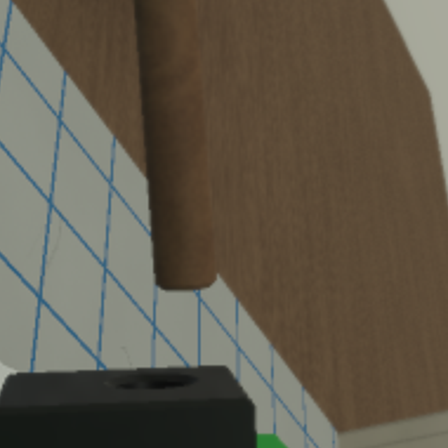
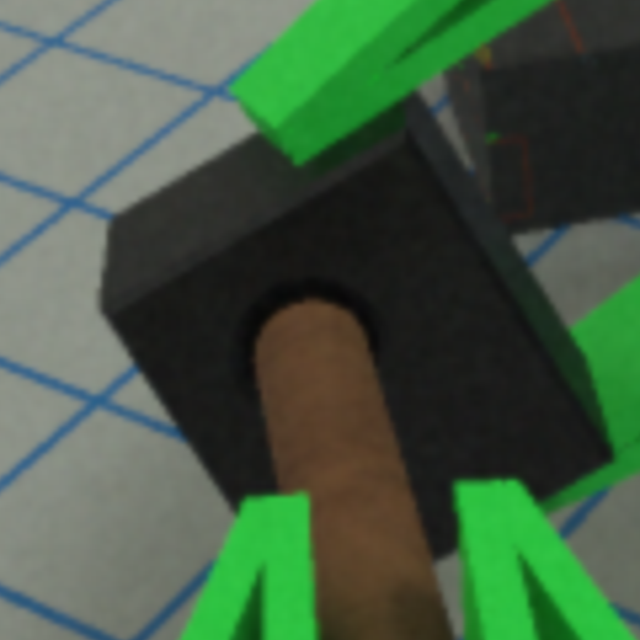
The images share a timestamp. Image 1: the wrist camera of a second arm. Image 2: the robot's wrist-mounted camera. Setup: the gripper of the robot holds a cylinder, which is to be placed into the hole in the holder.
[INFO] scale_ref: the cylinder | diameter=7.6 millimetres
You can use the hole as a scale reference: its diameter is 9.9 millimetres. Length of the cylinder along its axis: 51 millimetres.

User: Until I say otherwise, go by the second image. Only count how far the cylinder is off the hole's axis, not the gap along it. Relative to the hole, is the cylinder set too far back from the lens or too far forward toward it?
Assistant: Too far forward toward the lens, 5.1 mm.
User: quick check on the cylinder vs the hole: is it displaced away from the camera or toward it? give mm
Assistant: toward the camera, 5.1 mm
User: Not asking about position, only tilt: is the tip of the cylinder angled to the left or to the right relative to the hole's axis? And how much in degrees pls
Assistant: left, 4°
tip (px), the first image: [186, 287]
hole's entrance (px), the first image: [151, 381]
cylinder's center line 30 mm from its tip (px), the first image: [167, 40]
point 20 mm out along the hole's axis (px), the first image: [145, 217]
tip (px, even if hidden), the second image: [310, 351]
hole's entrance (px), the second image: [311, 355]
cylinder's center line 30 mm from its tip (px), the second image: [361, 558]
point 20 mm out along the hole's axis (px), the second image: [318, 478]
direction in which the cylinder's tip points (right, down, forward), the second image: [-0.10, -0.18, 0.98]
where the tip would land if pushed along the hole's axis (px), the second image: [306, 287]
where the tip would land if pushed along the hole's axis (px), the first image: [190, 382]
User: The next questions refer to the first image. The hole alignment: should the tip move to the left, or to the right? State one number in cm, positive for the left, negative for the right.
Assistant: 0.46
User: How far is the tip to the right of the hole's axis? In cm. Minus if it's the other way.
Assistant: 0.46
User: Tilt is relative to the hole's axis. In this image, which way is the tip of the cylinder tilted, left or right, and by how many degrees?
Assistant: Right, 2 degrees
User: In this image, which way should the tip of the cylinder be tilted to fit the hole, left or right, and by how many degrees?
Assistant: Left, 2 degrees
